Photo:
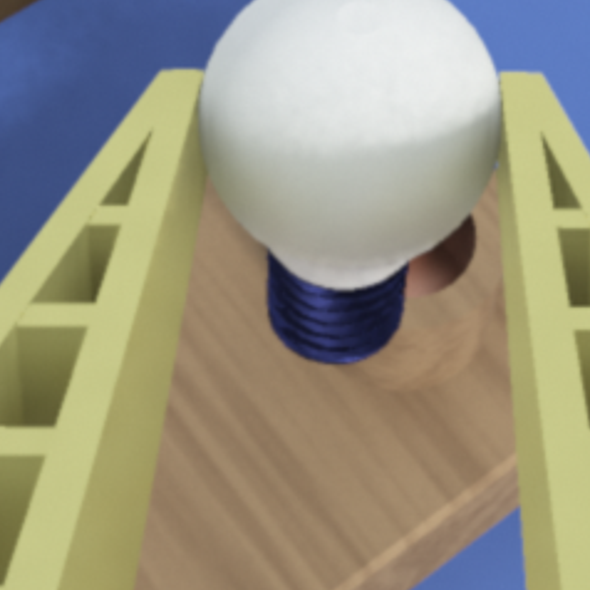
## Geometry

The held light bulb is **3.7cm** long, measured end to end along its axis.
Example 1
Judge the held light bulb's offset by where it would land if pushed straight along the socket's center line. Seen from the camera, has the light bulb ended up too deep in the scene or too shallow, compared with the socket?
Too shallow
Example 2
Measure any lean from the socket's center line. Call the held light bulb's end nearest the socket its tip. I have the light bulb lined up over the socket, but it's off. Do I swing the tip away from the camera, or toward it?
Away from the camera.
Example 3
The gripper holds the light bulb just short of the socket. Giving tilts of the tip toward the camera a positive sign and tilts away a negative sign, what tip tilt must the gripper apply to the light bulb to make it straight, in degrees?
-10°
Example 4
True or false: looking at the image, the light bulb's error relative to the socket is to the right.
False
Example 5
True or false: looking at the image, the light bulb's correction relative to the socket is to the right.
True
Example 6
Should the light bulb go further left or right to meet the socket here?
right
